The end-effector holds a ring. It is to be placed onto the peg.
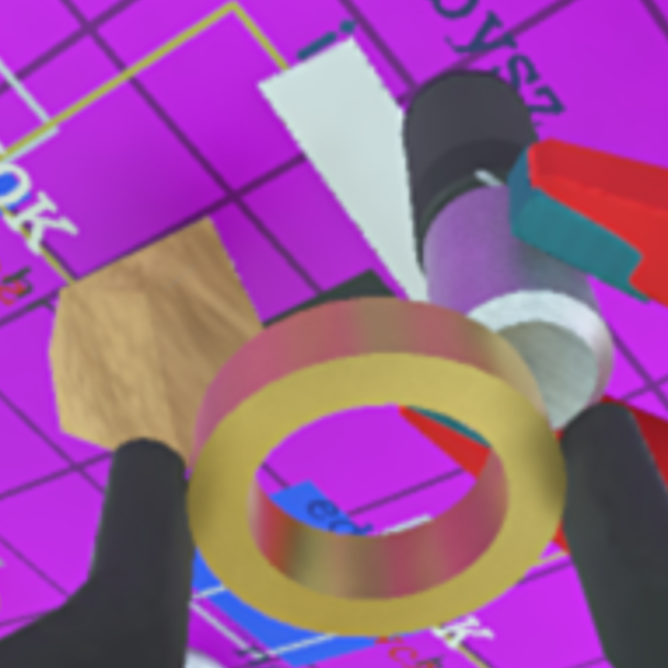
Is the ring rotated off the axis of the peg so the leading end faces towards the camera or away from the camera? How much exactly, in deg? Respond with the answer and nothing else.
1° towards
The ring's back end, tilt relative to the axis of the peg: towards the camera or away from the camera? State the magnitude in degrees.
1° away
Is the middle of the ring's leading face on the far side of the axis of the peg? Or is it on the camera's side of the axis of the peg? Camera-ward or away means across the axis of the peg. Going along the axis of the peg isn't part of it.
Far side
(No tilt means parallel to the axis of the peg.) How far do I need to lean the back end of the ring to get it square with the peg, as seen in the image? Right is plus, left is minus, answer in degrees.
-4°
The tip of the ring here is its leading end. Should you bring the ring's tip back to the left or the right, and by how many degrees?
The right, 4°
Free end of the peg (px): [528, 379]
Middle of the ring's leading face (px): [370, 445]
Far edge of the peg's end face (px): [533, 434]
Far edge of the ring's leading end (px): [391, 568]
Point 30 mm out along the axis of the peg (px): [579, 595]
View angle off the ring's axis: 37°
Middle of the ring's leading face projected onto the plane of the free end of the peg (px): [370, 415]
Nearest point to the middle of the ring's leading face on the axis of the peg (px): [535, 408]
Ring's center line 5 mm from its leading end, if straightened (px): [371, 477]
